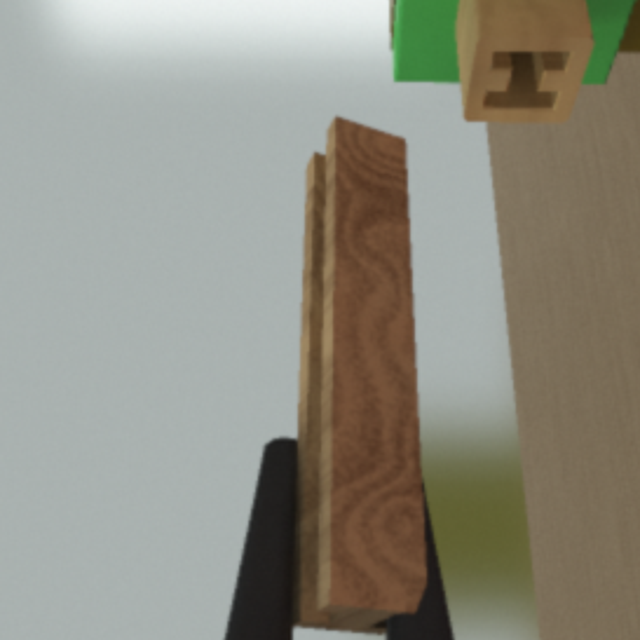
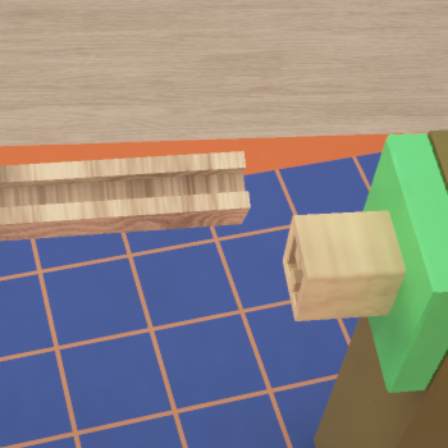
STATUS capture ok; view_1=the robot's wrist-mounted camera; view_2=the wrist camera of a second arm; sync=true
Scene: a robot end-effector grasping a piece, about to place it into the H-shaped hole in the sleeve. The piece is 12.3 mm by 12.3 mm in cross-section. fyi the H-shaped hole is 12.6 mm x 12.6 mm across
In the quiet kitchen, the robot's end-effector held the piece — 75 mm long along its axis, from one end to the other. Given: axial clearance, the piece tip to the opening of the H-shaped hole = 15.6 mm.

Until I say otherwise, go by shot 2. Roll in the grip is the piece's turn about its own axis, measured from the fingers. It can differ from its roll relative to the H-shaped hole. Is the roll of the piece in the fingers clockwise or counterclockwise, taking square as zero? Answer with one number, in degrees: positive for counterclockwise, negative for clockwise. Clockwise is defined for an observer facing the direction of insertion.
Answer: -23
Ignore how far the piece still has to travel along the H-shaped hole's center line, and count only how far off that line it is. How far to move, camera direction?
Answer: 23 mm away from the camera.
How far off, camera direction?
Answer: 23 mm too close to the camera.
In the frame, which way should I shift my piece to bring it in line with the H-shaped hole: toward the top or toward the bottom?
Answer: bottom
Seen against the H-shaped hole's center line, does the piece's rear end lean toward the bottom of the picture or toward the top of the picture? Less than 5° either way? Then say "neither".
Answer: neither
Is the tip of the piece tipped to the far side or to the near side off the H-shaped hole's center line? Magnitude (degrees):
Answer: far side, 1°
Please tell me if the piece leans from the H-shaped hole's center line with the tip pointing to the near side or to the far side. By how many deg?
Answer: far side, 1°
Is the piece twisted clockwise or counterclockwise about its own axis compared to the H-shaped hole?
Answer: clockwise
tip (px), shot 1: (355, 152)
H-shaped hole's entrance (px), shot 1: (525, 82)
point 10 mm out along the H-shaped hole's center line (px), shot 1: (531, 124)
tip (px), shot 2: (242, 188)
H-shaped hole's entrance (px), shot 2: (294, 269)
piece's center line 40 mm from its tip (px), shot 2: (56, 200)
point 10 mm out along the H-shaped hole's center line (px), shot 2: (254, 271)
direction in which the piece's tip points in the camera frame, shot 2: [0.99, -0.08, 0.13]
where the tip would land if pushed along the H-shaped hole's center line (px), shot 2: (313, 185)
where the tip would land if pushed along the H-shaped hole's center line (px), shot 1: (355, 84)
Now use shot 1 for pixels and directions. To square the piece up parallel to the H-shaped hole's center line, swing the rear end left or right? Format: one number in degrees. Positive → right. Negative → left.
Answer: 0
